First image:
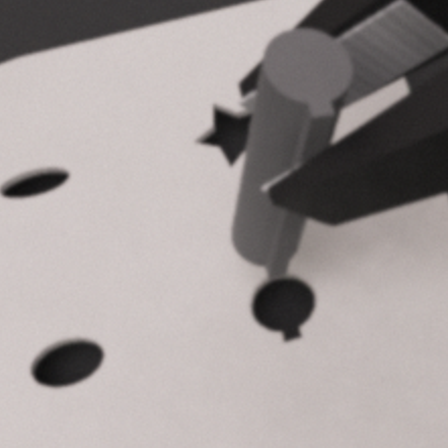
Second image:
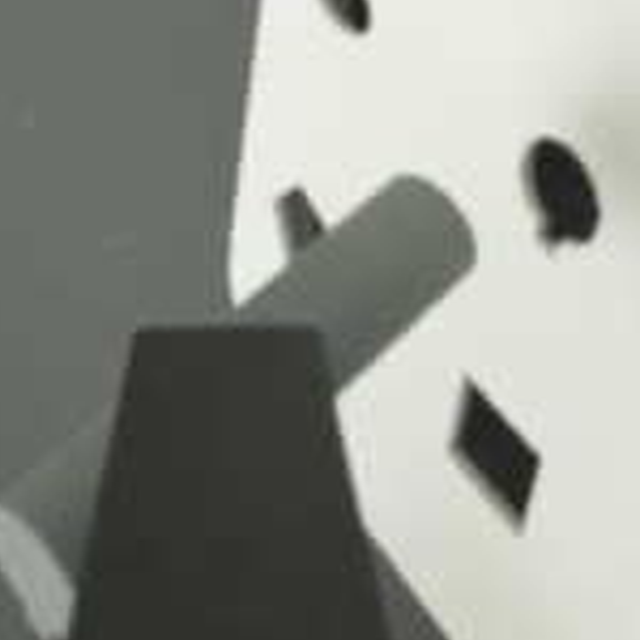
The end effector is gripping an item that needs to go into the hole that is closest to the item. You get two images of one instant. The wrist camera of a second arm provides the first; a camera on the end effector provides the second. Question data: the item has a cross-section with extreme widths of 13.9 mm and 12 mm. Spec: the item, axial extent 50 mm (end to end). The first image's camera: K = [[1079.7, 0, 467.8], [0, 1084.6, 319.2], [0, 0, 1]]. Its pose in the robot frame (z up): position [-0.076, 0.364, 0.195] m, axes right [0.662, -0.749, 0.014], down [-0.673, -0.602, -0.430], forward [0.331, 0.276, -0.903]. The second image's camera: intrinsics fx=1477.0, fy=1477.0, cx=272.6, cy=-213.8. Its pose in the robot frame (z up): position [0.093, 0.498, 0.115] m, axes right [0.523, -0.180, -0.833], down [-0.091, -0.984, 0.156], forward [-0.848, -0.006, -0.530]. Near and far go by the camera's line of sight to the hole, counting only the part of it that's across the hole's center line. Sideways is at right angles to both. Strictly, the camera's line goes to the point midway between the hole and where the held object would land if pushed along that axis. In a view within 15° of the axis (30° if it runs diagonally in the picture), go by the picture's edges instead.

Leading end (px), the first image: [265, 236]
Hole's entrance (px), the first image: [282, 301]
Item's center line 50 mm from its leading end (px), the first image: [308, 65]
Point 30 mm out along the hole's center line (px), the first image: [257, 219]
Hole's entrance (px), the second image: [557, 192]
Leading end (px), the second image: [429, 225]
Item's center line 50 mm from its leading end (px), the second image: [34, 573]
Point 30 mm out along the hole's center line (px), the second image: [330, 286]
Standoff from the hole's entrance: 18.8 mm
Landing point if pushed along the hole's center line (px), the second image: [566, 170]
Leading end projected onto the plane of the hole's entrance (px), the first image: [281, 285]
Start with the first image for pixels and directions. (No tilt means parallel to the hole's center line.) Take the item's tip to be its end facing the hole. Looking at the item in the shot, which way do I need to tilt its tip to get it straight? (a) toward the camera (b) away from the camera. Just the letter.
a
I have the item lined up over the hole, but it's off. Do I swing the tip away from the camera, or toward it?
Toward the camera.
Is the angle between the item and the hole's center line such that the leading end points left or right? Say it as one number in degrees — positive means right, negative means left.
-14
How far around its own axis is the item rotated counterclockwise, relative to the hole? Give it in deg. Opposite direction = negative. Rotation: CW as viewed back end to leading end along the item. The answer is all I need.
1
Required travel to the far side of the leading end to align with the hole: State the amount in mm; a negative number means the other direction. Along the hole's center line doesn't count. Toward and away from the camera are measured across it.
-3.4
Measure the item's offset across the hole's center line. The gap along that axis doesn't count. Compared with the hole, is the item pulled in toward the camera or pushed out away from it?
Pushed out
